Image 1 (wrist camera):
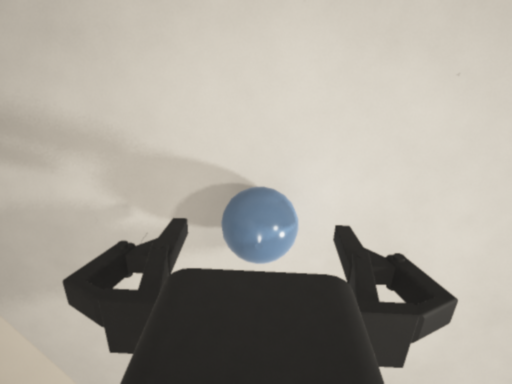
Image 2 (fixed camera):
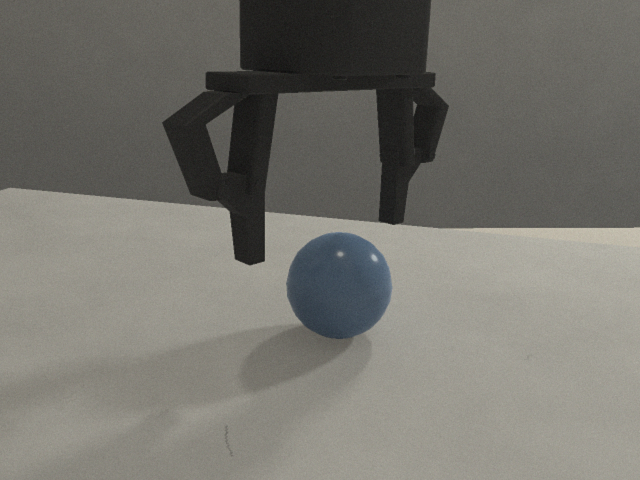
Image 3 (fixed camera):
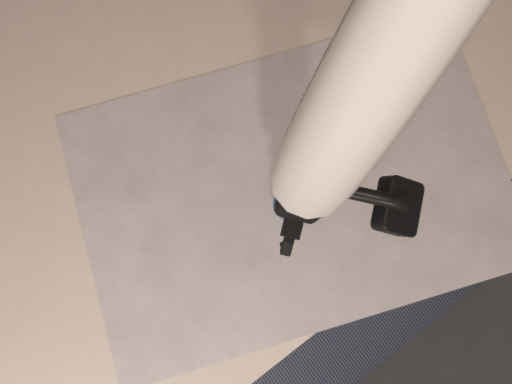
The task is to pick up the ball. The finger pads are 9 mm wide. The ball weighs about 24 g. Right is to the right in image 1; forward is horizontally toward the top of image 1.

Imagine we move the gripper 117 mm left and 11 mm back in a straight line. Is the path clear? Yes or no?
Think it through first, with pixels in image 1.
Path of the gripper's tip: [260, 229] to [37, 243]
Height above the table: 39 mm to 39 mm
After 27 mm, a finger hits the ball at [280, 243].
Answer: No
